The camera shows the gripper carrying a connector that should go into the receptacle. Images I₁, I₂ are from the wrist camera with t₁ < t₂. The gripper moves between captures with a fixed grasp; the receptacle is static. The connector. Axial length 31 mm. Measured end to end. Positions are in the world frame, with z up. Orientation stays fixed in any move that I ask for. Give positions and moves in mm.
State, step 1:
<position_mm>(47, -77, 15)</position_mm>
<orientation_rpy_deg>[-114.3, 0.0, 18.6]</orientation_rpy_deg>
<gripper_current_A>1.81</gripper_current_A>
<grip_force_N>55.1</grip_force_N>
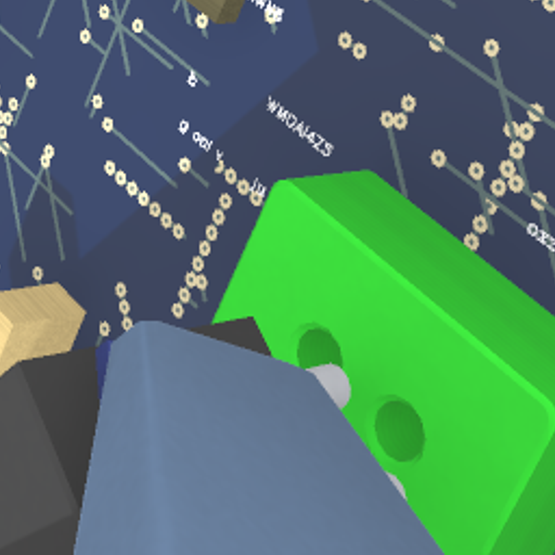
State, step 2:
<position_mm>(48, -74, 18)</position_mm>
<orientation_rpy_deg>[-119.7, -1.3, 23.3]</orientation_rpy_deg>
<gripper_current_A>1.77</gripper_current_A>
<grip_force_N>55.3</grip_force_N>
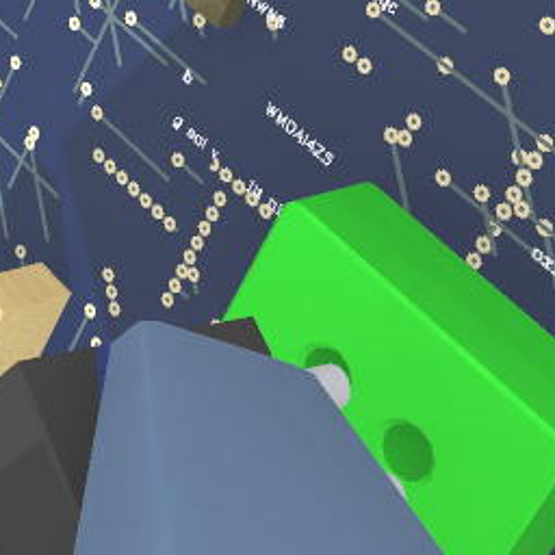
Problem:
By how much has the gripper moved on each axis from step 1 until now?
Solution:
(1, 3, 3)
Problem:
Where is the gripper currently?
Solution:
(48, -74, 18)
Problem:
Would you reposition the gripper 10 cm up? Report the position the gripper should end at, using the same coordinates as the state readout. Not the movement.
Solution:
(48, -74, 118)
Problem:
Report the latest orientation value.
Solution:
[-119.7, -1.3, 23.3]
